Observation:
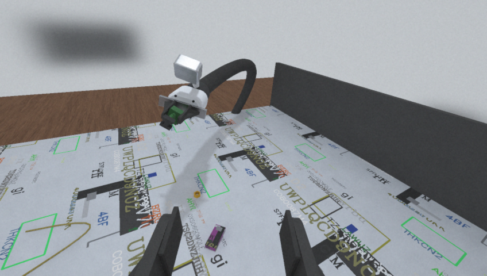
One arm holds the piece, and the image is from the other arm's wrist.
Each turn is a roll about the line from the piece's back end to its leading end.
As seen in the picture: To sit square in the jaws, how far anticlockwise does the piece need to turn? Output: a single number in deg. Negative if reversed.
15
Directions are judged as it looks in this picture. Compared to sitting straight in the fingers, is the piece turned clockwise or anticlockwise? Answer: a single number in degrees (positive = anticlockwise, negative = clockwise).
-15
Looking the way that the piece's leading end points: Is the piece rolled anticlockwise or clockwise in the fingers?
Anticlockwise
